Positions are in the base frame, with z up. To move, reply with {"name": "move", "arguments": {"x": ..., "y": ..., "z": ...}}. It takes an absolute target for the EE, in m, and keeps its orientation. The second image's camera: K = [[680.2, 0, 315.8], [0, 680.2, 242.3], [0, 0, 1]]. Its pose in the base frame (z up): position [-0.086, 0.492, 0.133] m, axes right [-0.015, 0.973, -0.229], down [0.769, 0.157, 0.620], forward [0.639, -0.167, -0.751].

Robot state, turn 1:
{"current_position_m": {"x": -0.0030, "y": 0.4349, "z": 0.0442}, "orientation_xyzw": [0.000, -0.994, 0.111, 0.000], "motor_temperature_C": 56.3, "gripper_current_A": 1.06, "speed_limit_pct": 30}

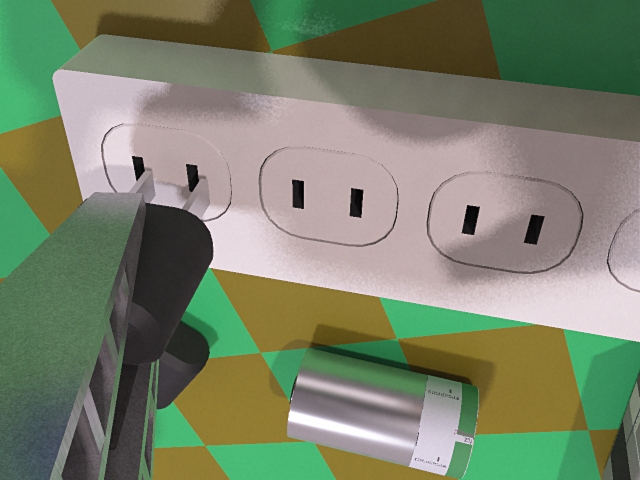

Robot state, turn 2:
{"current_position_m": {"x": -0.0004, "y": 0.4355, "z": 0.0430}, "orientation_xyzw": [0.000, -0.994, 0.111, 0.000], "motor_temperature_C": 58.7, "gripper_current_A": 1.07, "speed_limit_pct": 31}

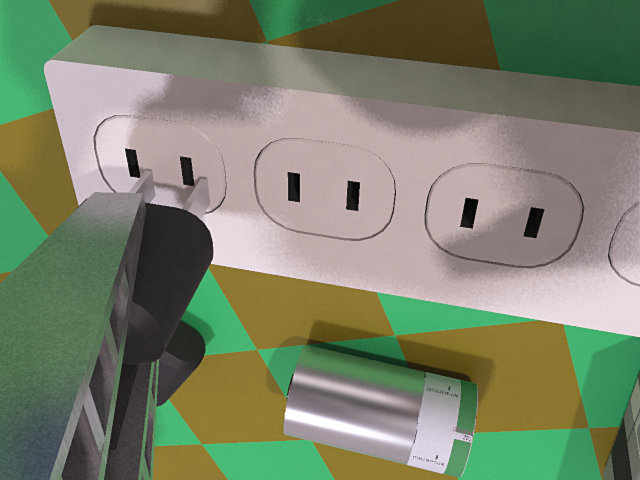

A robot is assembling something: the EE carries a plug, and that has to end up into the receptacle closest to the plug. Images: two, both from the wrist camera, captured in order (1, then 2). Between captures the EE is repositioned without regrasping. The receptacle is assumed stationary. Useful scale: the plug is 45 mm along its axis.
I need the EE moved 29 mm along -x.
{"name": "move", "arguments": {"x": -0.0294, "y": 0.4355, "z": 0.0430}}
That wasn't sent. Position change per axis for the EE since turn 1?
{"x": 0.0026, "y": 0.0006, "z": -0.0012}
